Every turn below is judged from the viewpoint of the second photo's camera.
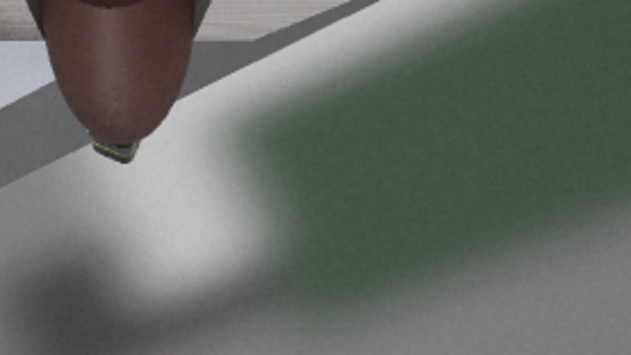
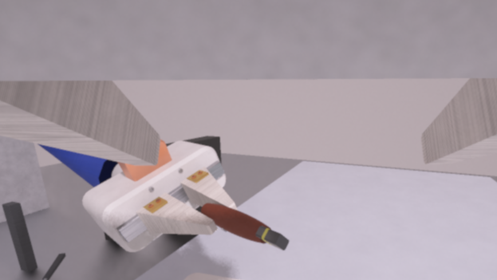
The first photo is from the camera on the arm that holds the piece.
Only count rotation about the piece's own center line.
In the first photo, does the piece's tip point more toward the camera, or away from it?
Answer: away
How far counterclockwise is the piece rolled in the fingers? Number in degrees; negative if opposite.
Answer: 24
